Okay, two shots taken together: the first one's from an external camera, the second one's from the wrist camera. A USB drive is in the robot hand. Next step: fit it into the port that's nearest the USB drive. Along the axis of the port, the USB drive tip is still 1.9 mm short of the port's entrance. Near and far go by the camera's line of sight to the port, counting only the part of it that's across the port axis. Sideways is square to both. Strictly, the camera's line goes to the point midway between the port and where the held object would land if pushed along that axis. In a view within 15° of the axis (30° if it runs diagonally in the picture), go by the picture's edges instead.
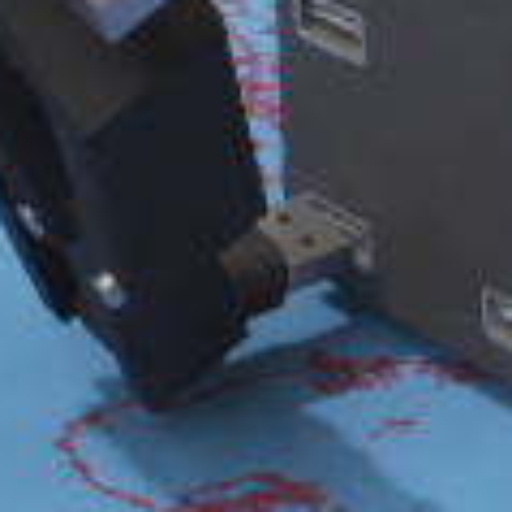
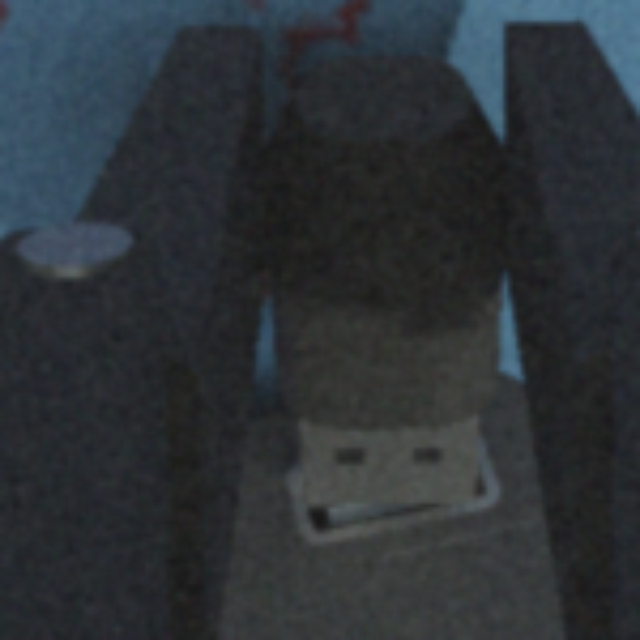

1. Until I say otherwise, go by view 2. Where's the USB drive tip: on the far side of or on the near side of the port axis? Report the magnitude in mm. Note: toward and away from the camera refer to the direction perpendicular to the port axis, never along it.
Near side, 0.8 mm
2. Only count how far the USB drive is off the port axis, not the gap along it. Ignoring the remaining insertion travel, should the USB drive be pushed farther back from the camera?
Yes.
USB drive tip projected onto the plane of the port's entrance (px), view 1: [338, 227]
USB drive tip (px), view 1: [327, 231]
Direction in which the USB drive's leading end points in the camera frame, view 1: [0.83, -0.16, 0.54]
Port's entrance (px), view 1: [337, 231]
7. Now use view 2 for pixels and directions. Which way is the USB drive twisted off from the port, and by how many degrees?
Clockwise, 13°
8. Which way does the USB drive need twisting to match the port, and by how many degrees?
Counterclockwise, 13°
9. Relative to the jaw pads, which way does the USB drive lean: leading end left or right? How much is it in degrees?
0°
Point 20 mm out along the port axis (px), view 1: [217, 275]
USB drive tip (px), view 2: [389, 478]
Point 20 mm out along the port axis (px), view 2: [390, 301]
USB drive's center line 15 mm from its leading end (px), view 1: [238, 264]
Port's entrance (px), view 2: [392, 484]
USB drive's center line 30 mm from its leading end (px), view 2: [384, 183]
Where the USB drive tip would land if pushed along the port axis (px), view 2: [389, 494]
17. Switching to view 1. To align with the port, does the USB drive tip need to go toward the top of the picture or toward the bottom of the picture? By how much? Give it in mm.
Down, 0.4 mm
